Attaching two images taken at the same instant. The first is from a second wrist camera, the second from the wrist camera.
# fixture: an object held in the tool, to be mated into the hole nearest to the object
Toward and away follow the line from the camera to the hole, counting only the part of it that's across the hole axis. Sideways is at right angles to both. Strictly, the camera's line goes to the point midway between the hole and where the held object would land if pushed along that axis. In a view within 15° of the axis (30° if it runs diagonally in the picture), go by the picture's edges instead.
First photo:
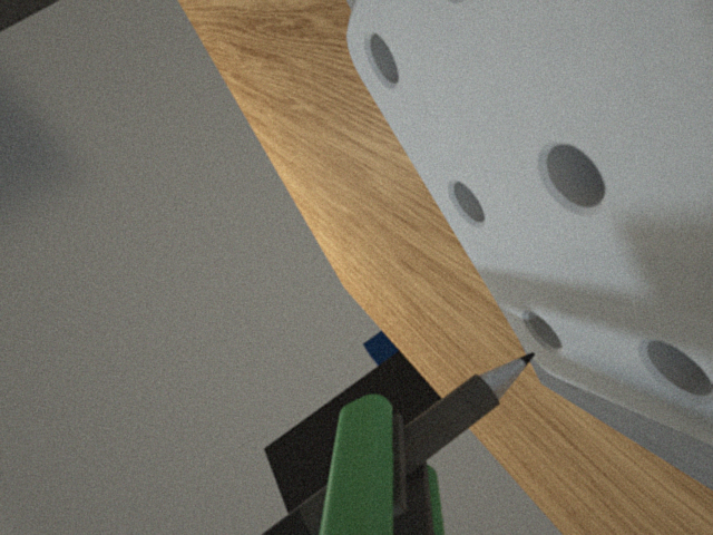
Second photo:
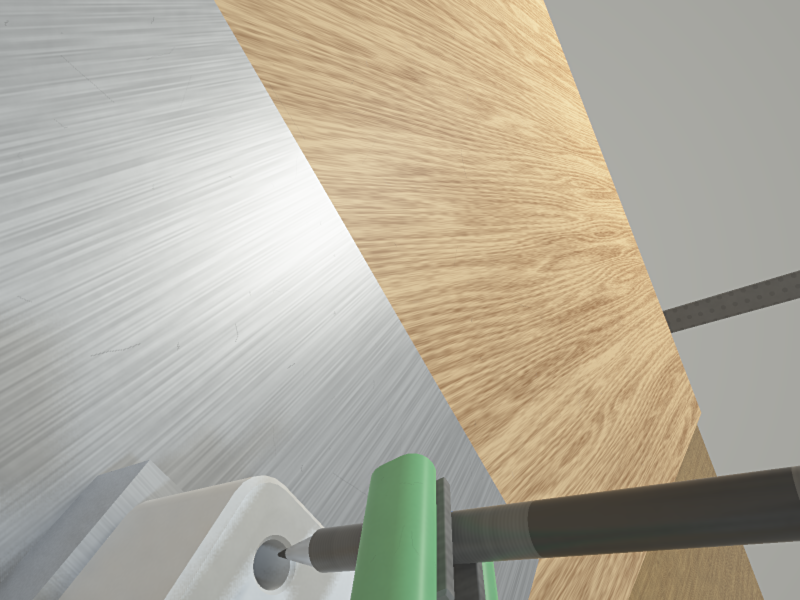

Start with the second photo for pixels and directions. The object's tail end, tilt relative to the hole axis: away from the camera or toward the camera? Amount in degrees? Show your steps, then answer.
If it were straight, the object would be seen about 40° from end-on
It's seen about 40° from end-on
Its tail end leans 40 - 40 = 0°
=> 0°

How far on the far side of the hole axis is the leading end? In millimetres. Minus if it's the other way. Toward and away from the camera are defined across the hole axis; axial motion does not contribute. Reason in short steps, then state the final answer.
The second photo: leading end at (279, 554), hole at (274, 564)
The first photo: leading end at (533, 353), hole at (541, 332)
Let g be the gap along the axis, d the offset away from the second photo's camera, and s the offset downward in the second photo
s ≈ -1.8 mm
In the second photo it looks 0.9 mm out along the axis: 0.64 g + 0.77 d + 0.01 s = 0.9
In the first photo it looks 4.2 mm out along the axis: 0.93 g + 0.06 d - 0.36 s = 4.2
Solving: g = 4.0 mm, d = -2.1 mm
=> -2.1

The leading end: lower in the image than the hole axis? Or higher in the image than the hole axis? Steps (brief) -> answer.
Leading end at (279, 554), hole at (274, 564)
Gap along the axis ≈ 4.0 mm
Pushed straight in, it lands at (266, 555)
Its miss has a component of 9.3 px up in the image
Scale that way ≈ 5.24 px/mm
Offset = 9.3 / 5.24 = 1.8 mm
=> higher
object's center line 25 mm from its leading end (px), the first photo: (442, 423)
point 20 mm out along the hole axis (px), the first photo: (469, 387)
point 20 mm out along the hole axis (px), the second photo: (343, 558)
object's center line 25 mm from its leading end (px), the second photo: (370, 545)
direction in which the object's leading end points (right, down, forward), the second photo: [-0.76, 0.31, 0.57]
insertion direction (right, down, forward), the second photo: [-0.76, 0.31, 0.57]
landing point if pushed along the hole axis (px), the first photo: (547, 342)
